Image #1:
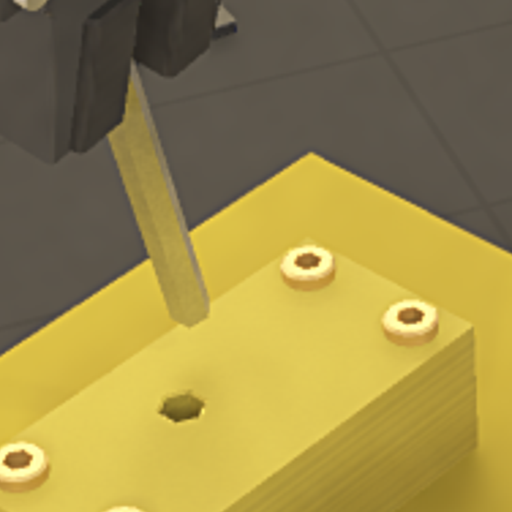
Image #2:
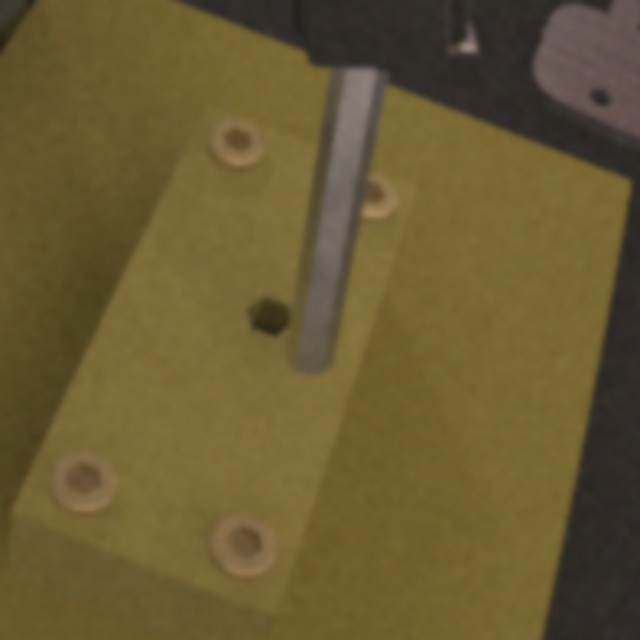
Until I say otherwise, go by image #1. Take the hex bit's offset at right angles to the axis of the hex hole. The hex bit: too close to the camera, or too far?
Too far
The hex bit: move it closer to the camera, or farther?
Closer
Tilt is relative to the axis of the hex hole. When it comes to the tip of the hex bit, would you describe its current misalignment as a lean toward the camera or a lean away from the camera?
Away
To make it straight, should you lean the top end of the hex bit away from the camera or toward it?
away
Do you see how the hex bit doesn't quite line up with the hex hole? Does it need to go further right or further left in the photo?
It needs to go further left.
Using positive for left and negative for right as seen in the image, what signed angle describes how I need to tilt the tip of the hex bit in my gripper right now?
6.2°
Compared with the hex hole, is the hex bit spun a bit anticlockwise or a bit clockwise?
anticlockwise
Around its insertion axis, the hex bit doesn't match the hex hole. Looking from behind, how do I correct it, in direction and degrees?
Clockwise by 10.3°
